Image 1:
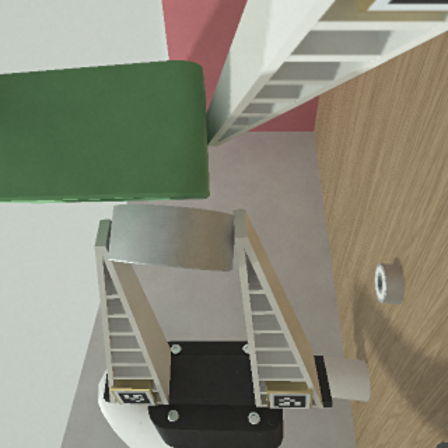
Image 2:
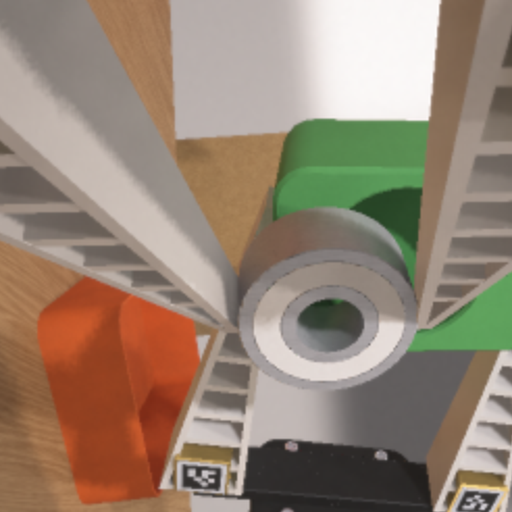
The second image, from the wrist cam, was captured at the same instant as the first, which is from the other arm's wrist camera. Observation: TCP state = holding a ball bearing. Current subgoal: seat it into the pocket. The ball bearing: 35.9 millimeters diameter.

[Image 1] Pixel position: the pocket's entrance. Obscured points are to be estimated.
(116, 200)

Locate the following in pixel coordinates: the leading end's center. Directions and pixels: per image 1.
(173, 212)

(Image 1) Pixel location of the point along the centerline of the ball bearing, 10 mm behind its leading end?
(171, 246)

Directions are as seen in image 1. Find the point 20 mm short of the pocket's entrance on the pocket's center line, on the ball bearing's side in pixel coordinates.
(117, 266)

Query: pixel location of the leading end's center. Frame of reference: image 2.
(323, 281)

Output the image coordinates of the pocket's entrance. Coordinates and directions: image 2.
(403, 268)

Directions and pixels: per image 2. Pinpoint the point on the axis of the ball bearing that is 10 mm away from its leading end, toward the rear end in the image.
(327, 309)

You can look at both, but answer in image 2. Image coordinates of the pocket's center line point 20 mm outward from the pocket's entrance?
(412, 316)

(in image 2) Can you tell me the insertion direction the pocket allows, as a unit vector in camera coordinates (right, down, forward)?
[-0.05, -0.58, 0.81]

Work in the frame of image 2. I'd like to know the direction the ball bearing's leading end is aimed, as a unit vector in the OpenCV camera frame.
[-0.14, -0.66, 0.74]

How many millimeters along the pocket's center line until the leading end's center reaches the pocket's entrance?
4.0 mm

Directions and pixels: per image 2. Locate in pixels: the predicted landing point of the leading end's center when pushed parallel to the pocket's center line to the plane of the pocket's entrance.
(323, 273)

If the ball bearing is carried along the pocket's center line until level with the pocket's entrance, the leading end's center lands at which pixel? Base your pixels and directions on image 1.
(173, 198)

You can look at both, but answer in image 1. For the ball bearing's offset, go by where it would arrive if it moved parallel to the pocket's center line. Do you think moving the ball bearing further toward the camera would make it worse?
Yes

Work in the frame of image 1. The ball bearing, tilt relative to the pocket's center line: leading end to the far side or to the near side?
Far side

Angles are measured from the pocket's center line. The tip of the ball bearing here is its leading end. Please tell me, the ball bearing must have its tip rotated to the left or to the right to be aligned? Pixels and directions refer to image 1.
To the left.

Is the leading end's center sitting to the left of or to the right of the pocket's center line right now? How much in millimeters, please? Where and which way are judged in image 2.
Left, 17.6 mm

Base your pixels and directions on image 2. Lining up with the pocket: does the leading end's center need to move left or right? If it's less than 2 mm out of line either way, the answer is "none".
Right
